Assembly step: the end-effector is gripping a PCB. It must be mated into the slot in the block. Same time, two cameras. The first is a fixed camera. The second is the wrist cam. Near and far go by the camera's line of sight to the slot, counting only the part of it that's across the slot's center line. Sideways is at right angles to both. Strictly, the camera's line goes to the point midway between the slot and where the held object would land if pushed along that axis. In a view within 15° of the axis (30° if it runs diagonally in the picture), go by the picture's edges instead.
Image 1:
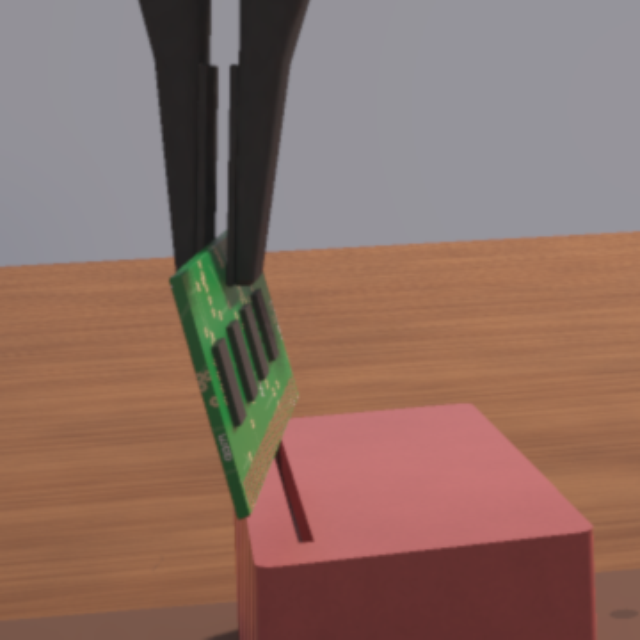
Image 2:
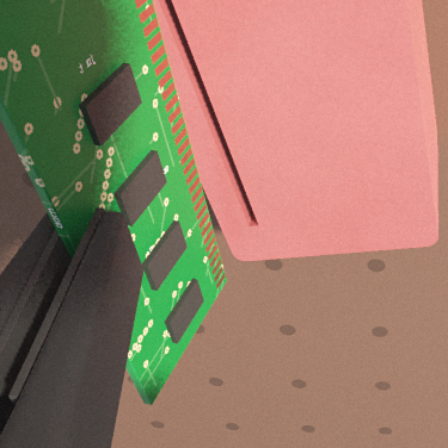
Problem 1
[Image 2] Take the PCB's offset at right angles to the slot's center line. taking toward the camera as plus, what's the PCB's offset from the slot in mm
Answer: -8.2 mm
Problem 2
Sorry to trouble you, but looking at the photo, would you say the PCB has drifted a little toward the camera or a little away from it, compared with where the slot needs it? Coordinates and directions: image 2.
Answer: away
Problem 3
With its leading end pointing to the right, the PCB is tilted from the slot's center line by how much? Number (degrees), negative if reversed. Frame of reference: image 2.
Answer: 10.2
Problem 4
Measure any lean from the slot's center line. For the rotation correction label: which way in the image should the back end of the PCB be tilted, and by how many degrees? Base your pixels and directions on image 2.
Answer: Right, 10.2°
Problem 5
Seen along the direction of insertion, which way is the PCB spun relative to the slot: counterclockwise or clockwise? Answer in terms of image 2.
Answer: It's spun clockwise.
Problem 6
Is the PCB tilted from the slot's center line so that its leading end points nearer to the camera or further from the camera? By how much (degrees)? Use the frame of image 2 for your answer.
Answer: nearer, 8.5°
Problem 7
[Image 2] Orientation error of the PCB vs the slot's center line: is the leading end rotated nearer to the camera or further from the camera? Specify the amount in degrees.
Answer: nearer, 8.5°
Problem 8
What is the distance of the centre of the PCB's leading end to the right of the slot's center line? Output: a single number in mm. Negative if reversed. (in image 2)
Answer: 4.0
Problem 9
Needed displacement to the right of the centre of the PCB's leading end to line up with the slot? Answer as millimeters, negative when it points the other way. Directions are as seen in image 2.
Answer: -4.0
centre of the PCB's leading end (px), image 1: [272, 449]
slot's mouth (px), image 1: [288, 482]
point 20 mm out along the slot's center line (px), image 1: [283, 345]
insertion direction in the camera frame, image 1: [0.03, 1.00, 0.01]
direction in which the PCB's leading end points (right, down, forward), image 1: [0.25, 0.96, 0.07]
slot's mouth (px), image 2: [190, 65]
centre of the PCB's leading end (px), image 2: [185, 137]
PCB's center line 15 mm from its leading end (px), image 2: [138, 195]
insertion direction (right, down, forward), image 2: [0.05, -0.72, 0.69]
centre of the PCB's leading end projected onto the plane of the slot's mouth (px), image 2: [195, 115]
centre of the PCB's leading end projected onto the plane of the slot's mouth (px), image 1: [274, 498]
